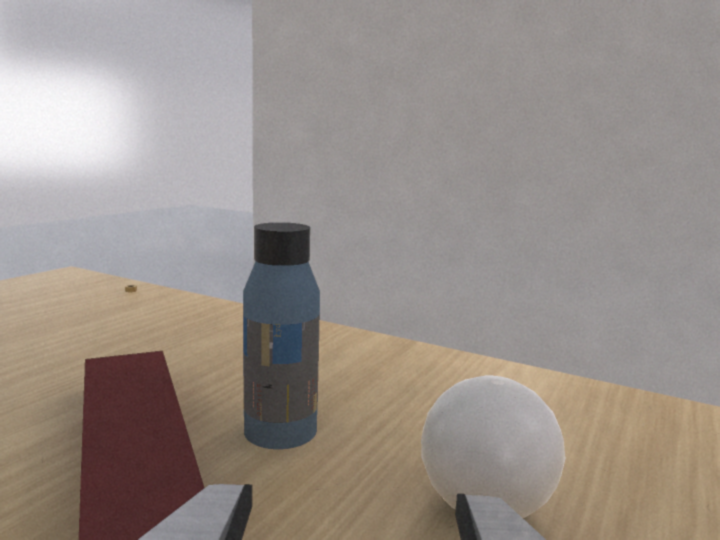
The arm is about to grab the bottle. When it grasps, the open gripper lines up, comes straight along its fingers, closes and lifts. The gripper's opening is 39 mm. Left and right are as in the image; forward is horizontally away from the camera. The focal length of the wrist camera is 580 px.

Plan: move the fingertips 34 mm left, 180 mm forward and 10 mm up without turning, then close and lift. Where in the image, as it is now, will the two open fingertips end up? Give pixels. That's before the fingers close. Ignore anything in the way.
(249, 251) and (329, 254)

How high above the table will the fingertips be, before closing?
101 mm

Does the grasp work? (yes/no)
no

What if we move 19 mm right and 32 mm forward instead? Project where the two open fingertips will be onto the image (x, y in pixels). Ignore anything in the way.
(351, 418) and (510, 425)

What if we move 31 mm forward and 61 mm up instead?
(277, 166) and (454, 173)
